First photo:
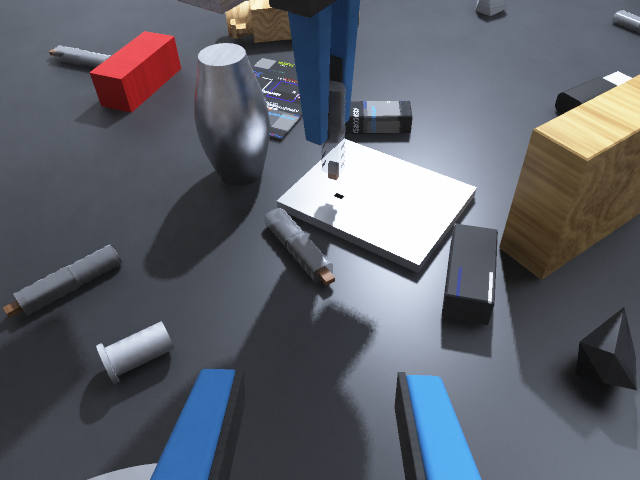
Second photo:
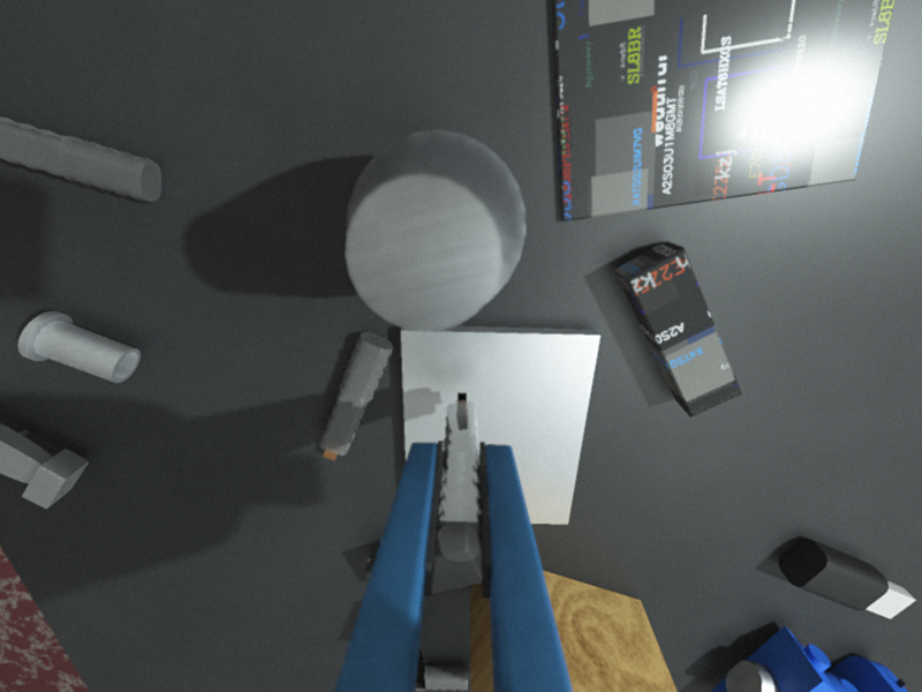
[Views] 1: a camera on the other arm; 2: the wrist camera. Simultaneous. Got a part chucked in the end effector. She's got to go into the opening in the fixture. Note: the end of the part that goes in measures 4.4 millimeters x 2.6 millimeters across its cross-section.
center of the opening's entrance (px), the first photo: (339, 196)
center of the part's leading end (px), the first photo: (333, 177)
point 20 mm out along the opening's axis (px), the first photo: (338, 163)
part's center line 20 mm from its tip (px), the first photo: (333, 143)
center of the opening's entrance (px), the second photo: (462, 399)
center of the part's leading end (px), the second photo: (462, 406)
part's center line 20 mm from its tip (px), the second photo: (461, 448)
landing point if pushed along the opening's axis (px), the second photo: (463, 390)
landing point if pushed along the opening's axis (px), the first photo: (333, 193)
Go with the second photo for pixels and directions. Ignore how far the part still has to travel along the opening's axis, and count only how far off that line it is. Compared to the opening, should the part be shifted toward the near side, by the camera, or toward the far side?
Toward the far side, 3 mm.
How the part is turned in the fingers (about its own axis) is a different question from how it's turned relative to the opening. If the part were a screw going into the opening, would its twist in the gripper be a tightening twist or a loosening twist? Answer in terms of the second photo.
It would be a loosening twist of 10 degrees.
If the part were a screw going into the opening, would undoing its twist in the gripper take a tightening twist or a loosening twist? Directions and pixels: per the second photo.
It would take a tightening twist of 10 degrees.
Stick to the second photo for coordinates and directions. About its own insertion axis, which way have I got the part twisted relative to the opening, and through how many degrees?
Counterclockwise, through 10 degrees.
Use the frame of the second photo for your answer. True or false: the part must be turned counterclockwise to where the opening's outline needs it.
False
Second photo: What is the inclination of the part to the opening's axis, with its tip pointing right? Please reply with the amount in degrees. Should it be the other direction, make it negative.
0
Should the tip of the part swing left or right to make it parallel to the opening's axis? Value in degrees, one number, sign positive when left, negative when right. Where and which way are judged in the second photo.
0
